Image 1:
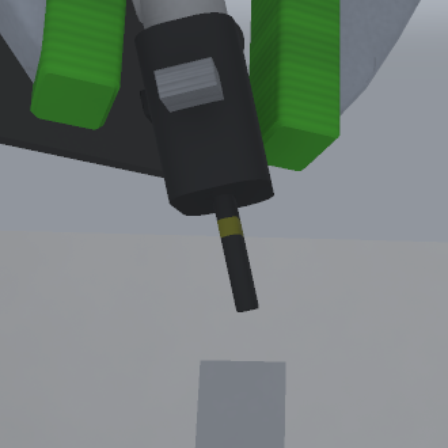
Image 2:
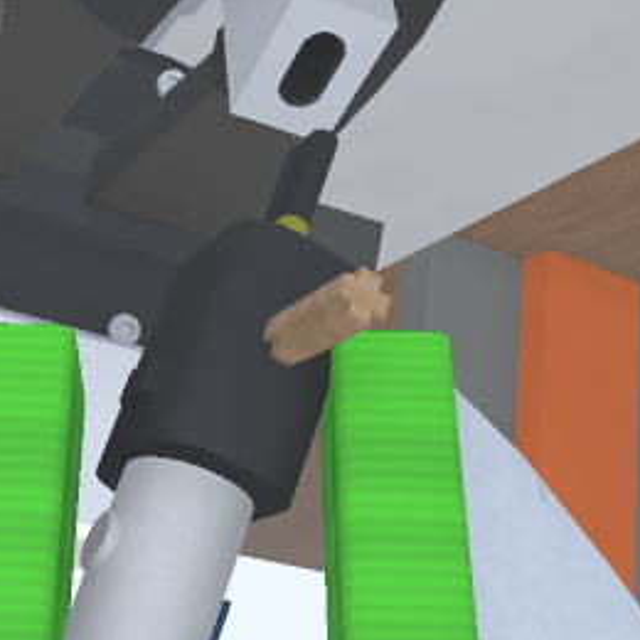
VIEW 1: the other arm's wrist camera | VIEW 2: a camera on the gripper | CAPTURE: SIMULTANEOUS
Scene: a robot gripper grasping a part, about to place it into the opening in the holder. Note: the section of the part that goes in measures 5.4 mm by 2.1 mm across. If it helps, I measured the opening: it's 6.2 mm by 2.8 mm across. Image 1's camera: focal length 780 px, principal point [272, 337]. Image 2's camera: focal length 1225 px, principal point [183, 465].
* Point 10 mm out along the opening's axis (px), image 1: [248, 289]
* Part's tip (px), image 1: [248, 310]
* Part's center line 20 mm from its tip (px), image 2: [226, 384]
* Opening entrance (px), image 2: [311, 70]
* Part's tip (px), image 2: [313, 147]
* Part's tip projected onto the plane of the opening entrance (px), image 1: [245, 375]
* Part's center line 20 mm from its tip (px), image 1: [207, 120]
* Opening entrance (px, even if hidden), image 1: [245, 379]
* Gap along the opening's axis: 7.1 mm
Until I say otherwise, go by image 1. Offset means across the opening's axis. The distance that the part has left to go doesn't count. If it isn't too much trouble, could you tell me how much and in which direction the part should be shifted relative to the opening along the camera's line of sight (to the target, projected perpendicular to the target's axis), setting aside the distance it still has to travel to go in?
1.4 mm away from the camera
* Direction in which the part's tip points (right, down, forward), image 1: [0.21, 0.98, 0.01]
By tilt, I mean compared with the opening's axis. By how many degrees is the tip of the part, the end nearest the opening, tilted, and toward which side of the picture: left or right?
14° to the right
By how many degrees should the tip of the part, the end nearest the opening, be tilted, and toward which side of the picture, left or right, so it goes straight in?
14° to the left
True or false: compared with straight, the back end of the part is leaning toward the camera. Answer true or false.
true
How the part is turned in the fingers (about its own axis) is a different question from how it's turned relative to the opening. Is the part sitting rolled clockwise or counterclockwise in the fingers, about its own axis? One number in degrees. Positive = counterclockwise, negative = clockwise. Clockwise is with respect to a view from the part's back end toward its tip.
-27
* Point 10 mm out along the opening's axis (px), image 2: [324, 159]
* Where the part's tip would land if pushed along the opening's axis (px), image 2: [304, 85]
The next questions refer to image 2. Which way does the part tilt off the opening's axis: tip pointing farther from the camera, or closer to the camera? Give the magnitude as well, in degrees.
10° closer
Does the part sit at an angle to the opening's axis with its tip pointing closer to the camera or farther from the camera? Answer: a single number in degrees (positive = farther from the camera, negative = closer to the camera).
-10
